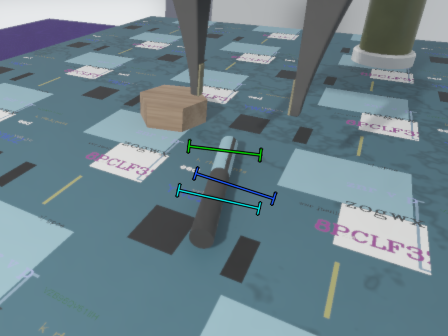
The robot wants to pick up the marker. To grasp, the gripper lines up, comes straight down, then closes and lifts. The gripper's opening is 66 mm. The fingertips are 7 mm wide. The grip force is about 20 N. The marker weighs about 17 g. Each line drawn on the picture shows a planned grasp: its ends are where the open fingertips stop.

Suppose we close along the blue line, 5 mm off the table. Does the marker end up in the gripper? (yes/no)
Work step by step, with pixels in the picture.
Open fingertips: (195, 173) and (273, 198)
Way in: clear.
The fingers overlap it by 11 mm from their tips.
Width at the pads: 16 mm
Once gripped, the pads press on it about 5° from head-on.
Weight: about 17 g
Center of mass: (217, 182), 8 mm horizontally from the middle of where it's gripped
The pads can hold that.
Answer: yes
